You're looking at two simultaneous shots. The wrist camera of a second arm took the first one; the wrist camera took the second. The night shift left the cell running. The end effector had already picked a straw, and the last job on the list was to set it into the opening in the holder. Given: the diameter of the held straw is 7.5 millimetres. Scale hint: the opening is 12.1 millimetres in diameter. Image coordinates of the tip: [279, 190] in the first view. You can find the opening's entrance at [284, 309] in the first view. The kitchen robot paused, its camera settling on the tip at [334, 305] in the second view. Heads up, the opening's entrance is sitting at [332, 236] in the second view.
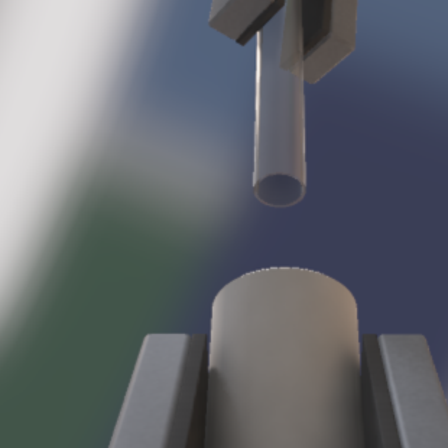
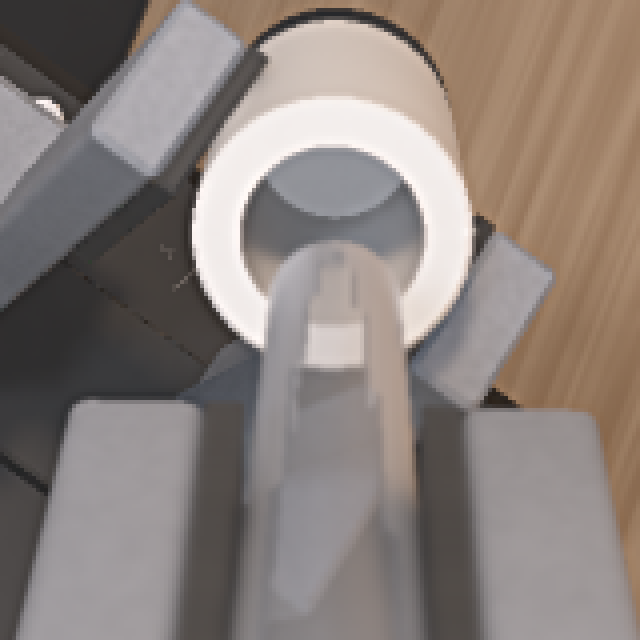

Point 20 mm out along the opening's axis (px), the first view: [284, 191]
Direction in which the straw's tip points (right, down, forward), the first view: [-0.01, 0.77, -0.64]
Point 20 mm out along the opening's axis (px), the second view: [330, 323]
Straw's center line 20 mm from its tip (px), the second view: [332, 417]
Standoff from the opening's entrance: 21.5 mm
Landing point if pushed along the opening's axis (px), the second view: [336, 214]
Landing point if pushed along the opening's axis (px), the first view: [279, 315]
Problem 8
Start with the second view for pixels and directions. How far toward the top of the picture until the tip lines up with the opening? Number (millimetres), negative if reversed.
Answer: -1.5
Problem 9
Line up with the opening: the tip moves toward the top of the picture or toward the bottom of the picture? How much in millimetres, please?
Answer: 1.5 mm down
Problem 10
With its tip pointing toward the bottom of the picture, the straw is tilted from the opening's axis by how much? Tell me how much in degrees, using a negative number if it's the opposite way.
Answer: 0
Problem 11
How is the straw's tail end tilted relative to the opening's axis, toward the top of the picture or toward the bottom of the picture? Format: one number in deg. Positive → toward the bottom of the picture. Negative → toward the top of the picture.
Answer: 0
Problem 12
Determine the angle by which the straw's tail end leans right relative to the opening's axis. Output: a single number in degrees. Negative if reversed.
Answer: 0
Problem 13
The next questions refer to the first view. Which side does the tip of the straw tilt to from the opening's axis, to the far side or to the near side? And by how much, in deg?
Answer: 0°
